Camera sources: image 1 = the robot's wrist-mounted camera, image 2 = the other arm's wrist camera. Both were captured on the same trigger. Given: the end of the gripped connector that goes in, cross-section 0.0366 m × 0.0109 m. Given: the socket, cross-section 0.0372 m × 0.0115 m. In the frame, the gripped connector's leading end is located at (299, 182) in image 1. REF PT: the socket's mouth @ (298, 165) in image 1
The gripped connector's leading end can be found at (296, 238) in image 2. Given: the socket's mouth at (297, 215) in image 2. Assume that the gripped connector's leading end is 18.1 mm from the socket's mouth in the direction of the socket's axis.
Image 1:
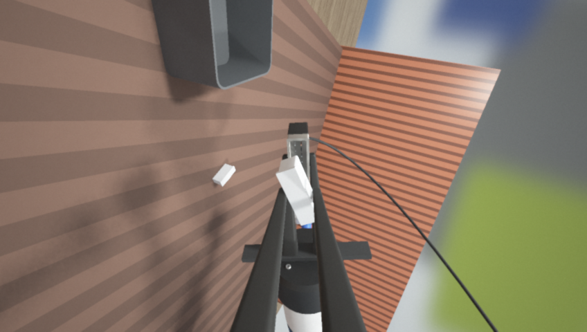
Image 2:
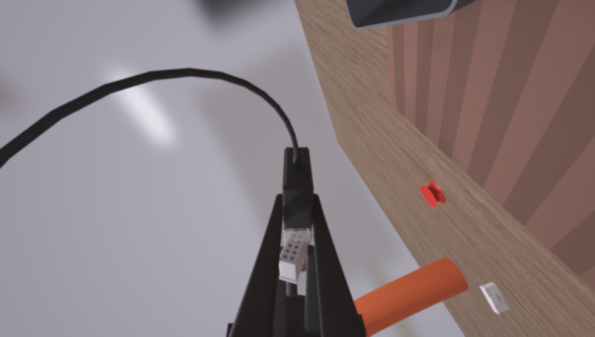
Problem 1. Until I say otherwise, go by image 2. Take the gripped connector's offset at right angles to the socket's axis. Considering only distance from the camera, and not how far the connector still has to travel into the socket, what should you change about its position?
Move it farther from the camera
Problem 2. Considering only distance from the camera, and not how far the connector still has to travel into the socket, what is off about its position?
It is too close to the camera
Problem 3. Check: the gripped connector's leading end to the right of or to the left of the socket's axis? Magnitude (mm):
Left, 0.5 mm
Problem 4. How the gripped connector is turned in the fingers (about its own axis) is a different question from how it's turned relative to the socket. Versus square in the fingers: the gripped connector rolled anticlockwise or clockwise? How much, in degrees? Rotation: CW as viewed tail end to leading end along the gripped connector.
Anticlockwise, 22 deg
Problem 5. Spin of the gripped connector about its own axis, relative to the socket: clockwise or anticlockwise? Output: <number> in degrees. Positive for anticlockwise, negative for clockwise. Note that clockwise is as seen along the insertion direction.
19
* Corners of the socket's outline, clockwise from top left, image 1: (289, 141), (306, 140), (307, 188), (292, 188)
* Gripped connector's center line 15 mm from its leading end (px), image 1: (298, 195)
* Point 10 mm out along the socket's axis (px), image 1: (298, 172)
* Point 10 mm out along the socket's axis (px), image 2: (297, 226)
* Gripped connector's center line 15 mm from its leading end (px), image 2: (297, 253)
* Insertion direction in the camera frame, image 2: [0.00, -0.84, -0.55]
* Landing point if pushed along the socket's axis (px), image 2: (296, 218)
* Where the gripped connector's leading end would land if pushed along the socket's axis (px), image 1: (299, 168)
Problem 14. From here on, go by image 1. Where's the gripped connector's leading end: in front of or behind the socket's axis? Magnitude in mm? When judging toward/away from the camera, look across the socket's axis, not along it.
Behind, 2.5 mm
